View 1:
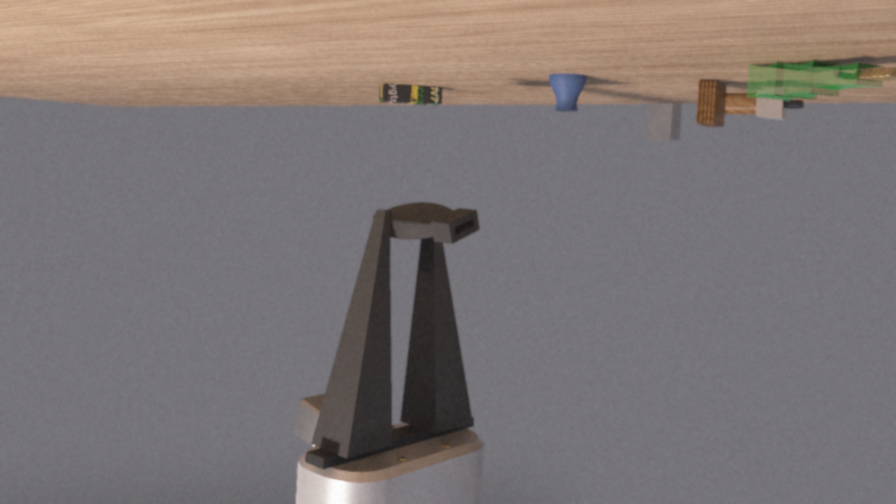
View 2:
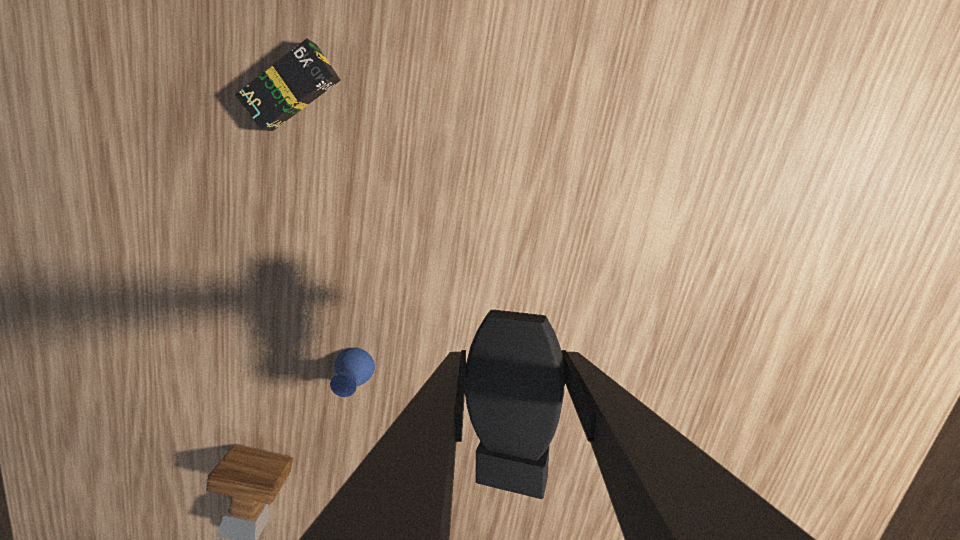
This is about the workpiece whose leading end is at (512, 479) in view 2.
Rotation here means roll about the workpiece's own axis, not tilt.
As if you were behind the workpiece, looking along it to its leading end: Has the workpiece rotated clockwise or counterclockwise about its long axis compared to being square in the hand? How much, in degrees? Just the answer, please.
clockwise, 17.6°
